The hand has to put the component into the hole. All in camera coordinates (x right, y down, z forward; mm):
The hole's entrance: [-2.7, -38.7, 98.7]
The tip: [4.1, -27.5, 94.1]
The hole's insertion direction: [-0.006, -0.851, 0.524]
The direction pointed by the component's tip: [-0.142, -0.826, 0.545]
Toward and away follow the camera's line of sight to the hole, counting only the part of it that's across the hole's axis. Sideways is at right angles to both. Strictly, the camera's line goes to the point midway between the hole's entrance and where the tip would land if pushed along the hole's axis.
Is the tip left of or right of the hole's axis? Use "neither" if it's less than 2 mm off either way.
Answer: right
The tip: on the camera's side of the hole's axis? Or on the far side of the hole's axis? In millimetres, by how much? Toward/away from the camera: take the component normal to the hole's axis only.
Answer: 2 mm to the far side
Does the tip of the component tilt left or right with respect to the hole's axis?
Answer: left
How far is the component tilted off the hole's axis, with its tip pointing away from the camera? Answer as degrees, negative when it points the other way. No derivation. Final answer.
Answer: 2
